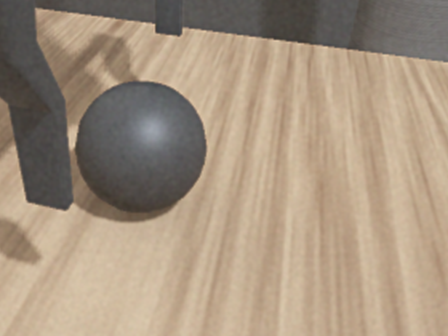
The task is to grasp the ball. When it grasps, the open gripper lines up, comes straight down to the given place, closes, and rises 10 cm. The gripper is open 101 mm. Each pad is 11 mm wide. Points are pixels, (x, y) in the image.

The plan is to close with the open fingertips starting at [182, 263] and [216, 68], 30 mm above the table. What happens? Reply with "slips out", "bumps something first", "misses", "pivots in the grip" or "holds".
slips out
